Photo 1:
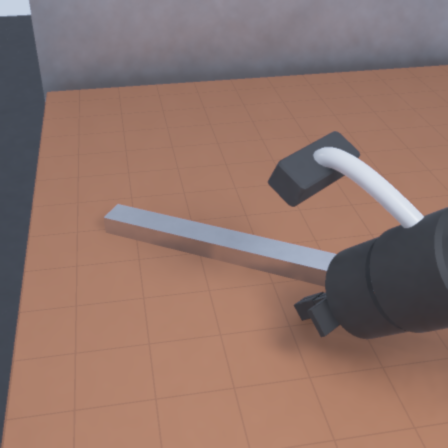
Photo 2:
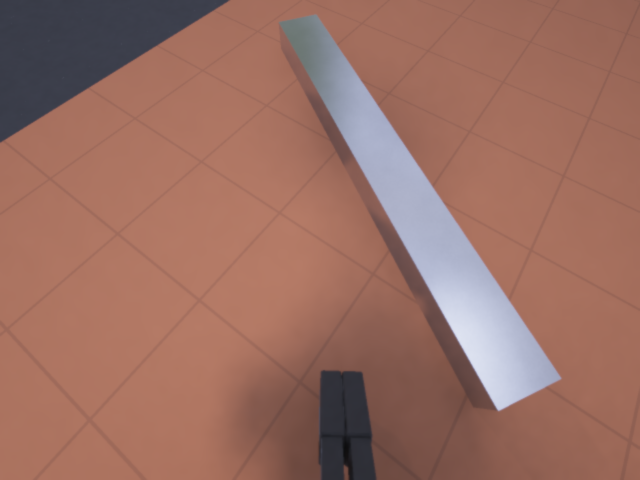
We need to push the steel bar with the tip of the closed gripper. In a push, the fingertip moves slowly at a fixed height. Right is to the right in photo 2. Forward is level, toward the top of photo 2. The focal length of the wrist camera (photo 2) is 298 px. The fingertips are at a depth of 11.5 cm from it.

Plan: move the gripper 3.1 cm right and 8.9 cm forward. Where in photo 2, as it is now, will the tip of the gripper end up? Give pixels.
[395, 193]

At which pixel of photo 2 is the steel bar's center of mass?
[373, 157]

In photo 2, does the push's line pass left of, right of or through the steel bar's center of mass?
Right of it

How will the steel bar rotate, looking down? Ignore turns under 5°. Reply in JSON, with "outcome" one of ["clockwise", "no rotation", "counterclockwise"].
{"outcome": "counterclockwise"}

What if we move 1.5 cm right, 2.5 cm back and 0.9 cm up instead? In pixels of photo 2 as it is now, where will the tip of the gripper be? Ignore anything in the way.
[393, 471]
